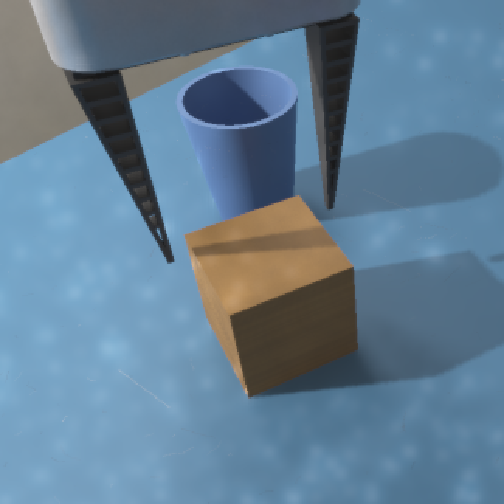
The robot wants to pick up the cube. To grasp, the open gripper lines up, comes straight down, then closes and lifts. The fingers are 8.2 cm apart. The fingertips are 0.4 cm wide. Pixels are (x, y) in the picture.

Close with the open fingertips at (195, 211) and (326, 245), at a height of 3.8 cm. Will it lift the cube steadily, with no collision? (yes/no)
no
